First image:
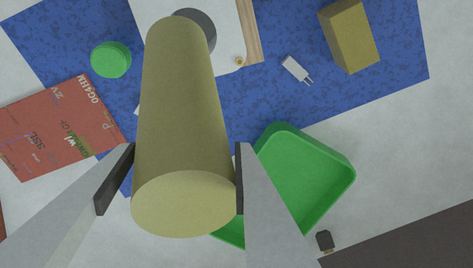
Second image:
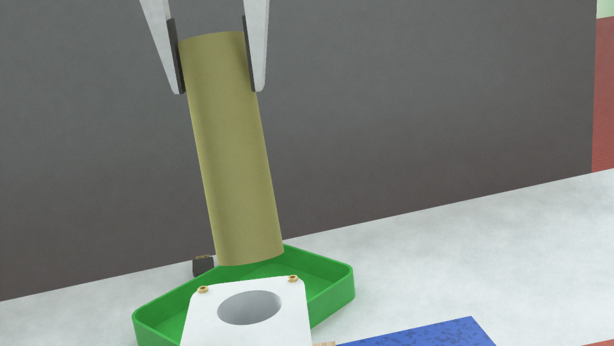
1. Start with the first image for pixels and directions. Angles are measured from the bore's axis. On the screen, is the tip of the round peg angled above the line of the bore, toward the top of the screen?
Yes
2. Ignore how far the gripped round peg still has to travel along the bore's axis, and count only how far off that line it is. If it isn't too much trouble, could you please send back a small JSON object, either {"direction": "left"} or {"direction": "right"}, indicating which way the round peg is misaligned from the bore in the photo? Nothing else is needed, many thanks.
{"direction": "left"}
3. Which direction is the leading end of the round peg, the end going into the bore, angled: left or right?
left
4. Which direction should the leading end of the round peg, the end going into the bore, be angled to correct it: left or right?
right
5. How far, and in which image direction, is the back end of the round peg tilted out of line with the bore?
7° to the right
